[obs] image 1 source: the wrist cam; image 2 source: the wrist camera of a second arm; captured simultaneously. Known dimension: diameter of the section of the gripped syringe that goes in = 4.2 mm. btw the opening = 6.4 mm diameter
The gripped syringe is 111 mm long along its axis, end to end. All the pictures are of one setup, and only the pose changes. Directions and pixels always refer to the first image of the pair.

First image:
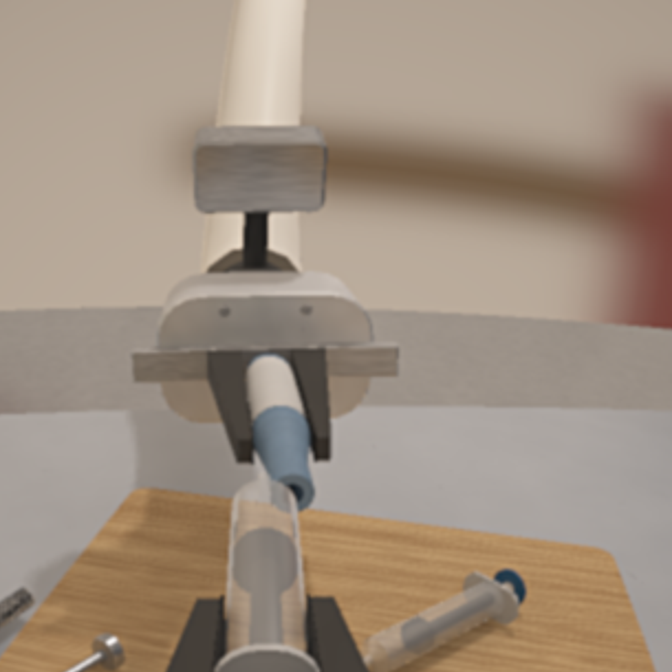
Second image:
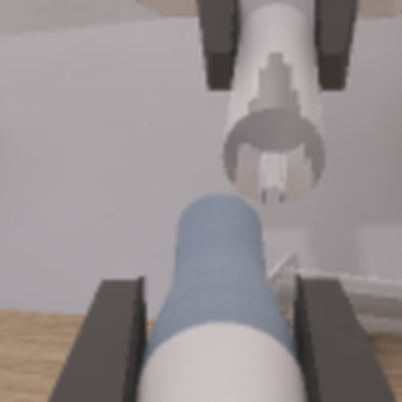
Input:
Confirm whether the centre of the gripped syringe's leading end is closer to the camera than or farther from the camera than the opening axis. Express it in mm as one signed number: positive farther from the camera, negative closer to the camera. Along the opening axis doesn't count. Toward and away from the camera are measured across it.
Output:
-6.6
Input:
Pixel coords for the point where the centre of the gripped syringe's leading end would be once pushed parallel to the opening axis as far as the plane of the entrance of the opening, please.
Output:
x=264, y=477

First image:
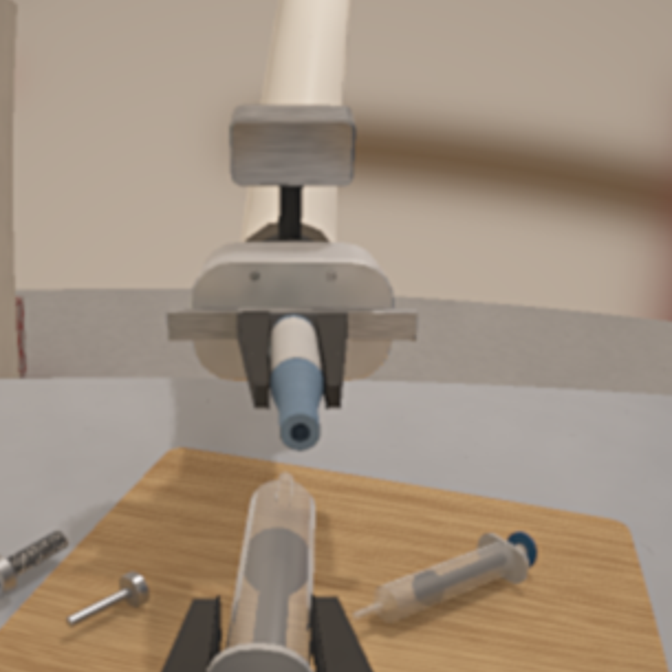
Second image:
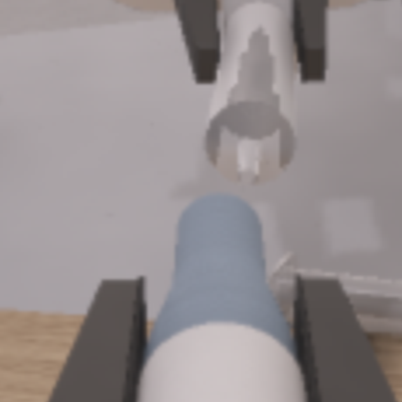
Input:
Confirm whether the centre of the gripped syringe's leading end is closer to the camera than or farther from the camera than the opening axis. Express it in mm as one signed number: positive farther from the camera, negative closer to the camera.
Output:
+1.9
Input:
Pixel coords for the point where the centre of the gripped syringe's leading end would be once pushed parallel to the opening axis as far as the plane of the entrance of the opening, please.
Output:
x=284, y=439

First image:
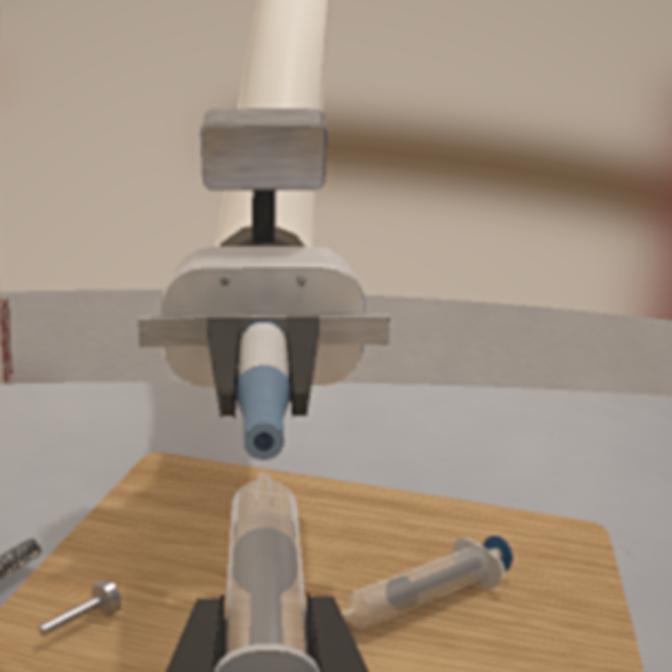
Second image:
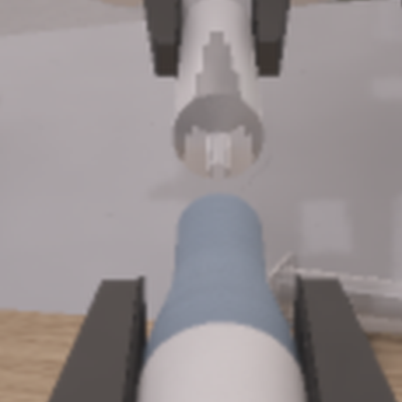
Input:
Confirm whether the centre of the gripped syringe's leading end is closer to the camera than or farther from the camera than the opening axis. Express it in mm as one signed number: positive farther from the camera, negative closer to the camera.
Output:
0.0
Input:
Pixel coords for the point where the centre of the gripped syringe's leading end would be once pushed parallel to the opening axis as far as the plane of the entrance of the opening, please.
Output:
x=263, y=441

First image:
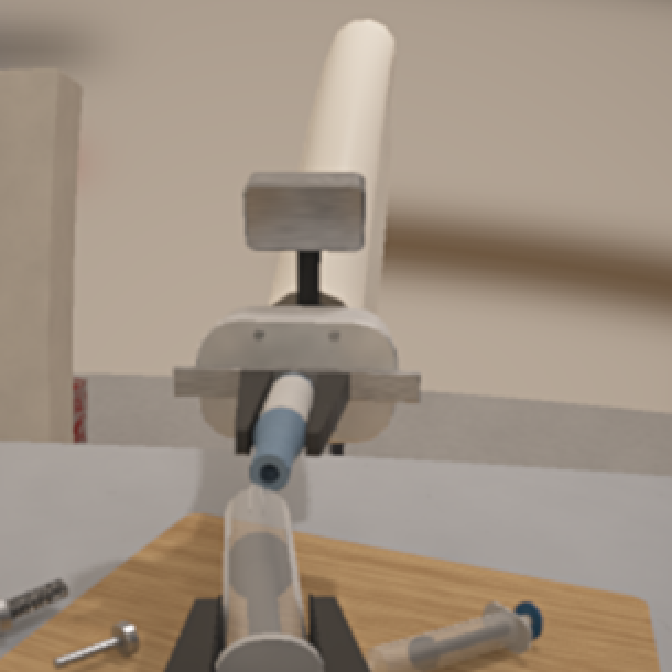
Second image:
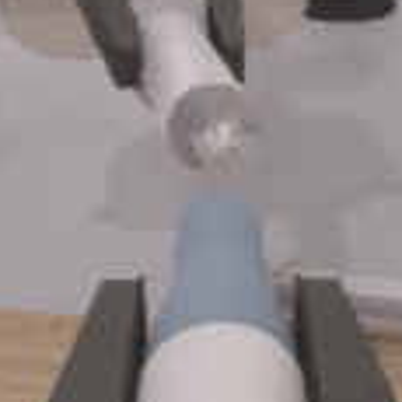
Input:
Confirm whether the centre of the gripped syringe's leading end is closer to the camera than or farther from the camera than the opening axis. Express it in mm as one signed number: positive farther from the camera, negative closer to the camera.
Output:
-2.9
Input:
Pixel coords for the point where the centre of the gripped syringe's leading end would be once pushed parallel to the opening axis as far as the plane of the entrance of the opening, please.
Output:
x=264, y=462
